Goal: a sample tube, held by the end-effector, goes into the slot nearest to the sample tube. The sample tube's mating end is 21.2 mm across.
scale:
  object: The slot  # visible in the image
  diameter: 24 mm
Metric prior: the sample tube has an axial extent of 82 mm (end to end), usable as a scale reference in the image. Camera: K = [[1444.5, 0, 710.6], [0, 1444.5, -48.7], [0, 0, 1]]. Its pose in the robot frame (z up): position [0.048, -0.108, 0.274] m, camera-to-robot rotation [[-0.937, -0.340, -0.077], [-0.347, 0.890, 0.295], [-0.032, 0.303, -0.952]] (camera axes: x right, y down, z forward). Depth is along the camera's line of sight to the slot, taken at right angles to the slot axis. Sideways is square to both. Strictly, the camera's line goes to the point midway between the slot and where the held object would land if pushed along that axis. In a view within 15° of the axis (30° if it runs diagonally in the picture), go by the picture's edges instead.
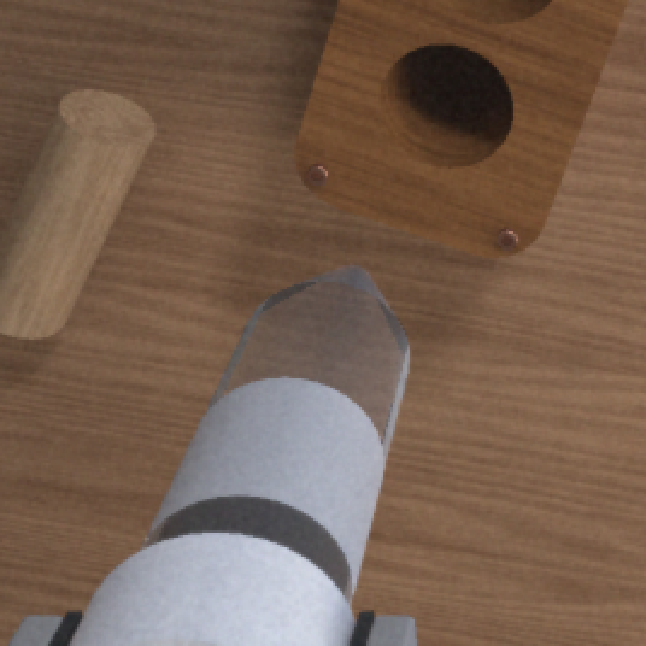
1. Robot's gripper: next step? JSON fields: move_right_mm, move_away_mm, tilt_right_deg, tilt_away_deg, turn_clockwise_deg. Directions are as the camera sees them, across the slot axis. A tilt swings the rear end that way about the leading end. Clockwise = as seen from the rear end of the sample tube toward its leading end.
{"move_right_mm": 0.7, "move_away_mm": -0.9, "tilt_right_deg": -4, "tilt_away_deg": 4, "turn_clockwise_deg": 0}
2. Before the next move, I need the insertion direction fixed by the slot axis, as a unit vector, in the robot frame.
[0.00, 0.00, -1.00]
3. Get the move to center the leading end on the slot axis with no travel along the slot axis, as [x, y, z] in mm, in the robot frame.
[-0.8, -0.8, 0.0]
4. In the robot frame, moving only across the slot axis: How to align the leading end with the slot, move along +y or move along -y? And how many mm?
-y, 1 mm
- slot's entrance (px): (446,107)
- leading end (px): (351,281)
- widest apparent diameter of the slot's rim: 136 px
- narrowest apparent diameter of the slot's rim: 121 px
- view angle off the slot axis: 27 degrees
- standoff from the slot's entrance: 59 mm
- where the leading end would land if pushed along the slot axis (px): (440,109)
